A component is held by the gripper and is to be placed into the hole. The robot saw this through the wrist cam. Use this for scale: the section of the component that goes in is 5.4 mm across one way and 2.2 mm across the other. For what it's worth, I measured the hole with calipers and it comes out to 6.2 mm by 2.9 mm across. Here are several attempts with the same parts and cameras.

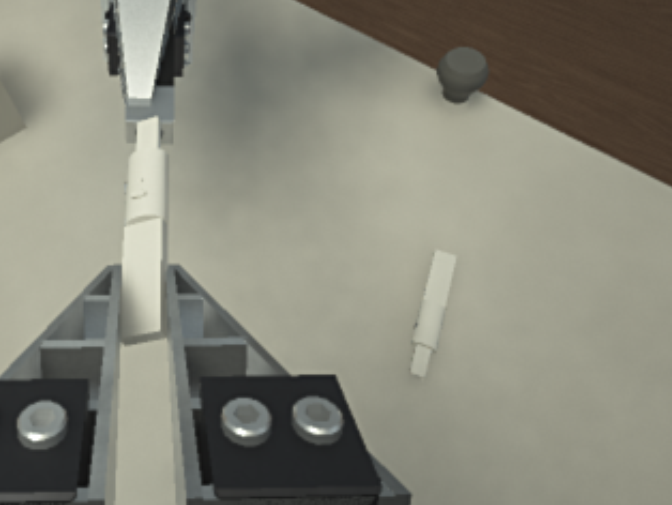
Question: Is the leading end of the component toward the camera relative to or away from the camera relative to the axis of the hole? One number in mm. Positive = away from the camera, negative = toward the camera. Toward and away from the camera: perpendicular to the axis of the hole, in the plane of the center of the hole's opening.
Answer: -4.1

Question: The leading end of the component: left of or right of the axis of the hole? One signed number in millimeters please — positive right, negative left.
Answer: -0.1

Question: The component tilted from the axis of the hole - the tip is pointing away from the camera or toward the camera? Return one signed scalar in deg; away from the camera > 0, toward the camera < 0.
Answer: 0

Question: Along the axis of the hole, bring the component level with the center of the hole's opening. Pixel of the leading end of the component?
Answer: (149, 121)

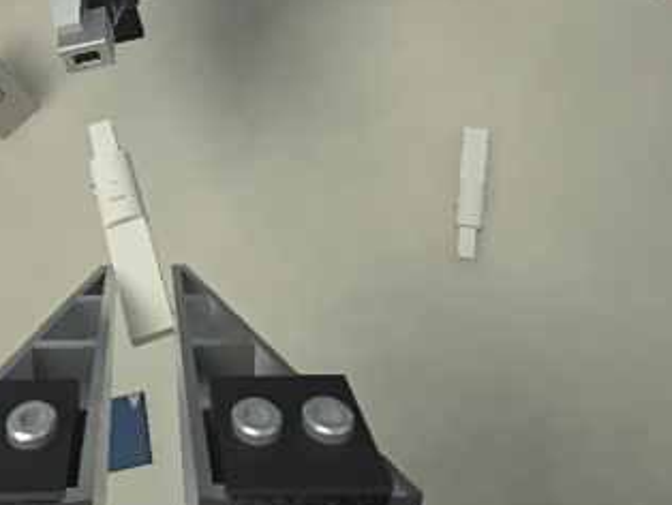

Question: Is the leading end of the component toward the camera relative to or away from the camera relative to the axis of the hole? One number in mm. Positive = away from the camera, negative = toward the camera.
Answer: 10.8

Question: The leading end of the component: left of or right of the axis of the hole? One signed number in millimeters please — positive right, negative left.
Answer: 3.1

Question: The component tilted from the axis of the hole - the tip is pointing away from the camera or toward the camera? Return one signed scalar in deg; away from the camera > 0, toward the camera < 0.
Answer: 2

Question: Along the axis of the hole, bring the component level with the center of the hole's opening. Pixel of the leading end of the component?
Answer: (99, 91)

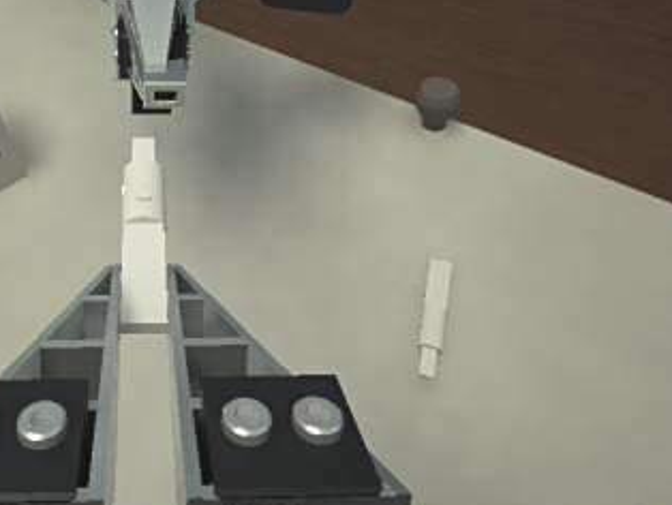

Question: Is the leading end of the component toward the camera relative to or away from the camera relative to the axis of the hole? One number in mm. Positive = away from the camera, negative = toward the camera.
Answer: -0.2

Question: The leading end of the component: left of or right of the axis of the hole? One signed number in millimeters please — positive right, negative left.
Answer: -5.9

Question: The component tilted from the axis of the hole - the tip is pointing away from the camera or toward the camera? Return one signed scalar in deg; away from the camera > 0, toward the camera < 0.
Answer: 0

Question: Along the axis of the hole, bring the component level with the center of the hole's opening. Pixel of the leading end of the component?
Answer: (143, 96)

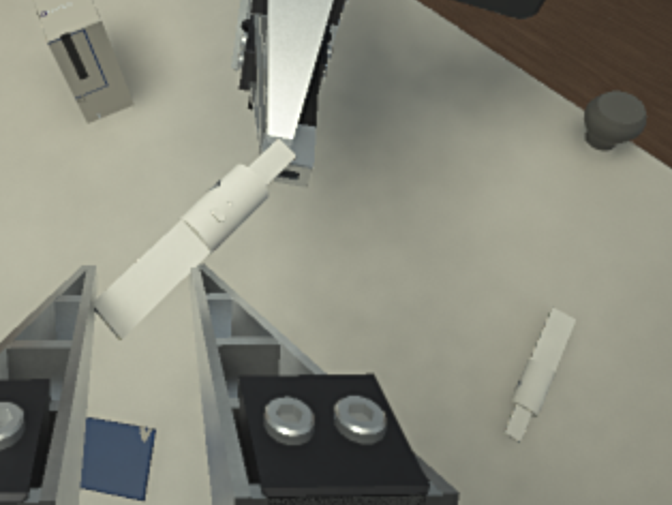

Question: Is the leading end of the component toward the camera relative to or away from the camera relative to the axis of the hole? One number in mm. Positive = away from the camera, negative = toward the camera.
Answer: -11.8

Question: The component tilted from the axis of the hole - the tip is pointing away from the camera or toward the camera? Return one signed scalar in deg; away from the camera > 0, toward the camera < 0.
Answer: -1

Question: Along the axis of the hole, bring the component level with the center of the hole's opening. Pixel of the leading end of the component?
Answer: (286, 141)

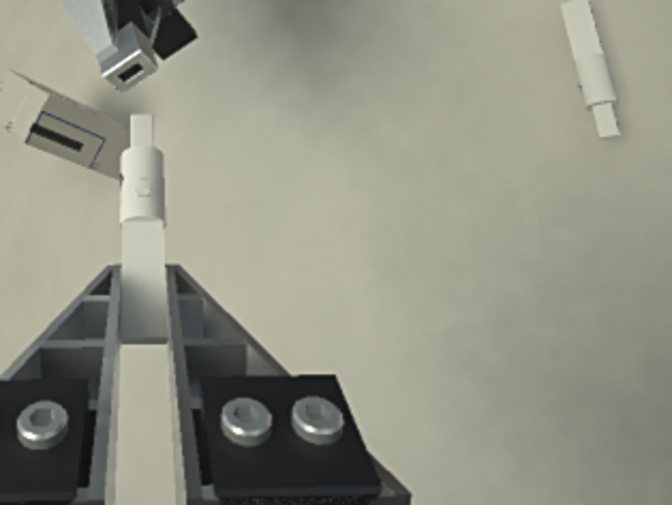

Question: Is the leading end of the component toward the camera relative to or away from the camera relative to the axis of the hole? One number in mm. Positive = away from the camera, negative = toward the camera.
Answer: 3.3

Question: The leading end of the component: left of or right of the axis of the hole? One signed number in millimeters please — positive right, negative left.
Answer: 0.1

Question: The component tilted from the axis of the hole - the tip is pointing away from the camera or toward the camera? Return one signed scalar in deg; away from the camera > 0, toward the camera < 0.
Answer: -4

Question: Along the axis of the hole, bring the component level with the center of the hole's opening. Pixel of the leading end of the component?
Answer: (133, 83)

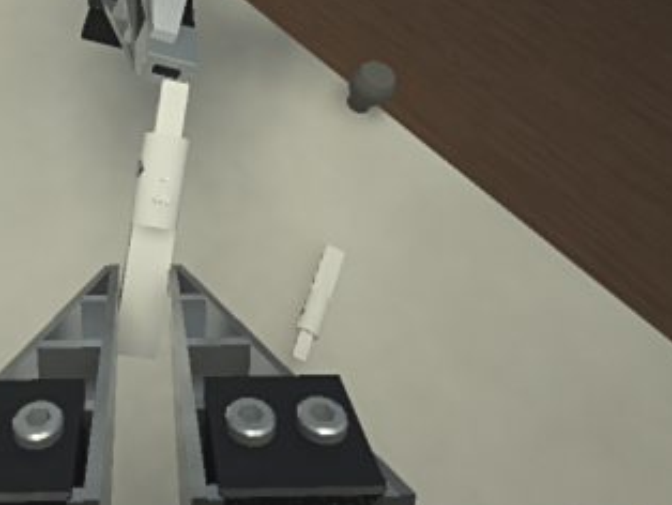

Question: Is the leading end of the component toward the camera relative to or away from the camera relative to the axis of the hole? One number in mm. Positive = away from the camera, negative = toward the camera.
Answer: -4.8

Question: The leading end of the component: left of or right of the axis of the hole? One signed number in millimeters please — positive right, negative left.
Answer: 1.9

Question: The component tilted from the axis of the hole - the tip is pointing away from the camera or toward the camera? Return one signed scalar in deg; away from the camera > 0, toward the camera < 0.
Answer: -31

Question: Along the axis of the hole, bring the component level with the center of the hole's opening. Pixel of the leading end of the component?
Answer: (174, 55)

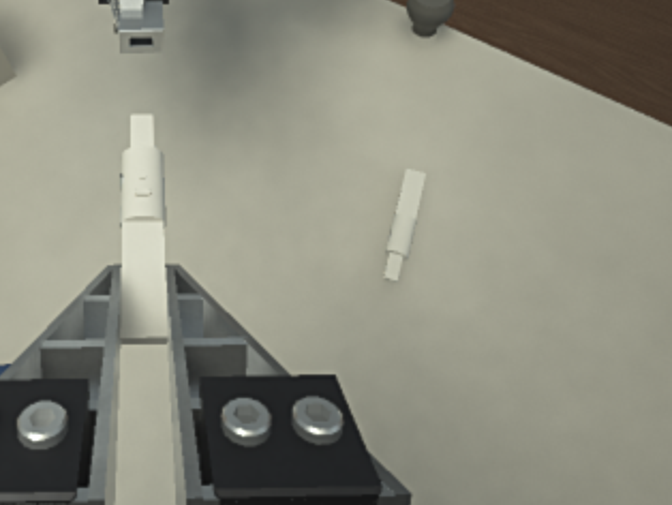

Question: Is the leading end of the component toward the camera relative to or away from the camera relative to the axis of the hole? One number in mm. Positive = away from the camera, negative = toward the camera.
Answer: 0.0

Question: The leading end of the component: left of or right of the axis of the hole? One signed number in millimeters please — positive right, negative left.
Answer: 0.0

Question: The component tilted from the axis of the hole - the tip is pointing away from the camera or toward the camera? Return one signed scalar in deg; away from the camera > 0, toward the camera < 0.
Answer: 0

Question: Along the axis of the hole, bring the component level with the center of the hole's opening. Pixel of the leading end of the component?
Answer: (141, 42)
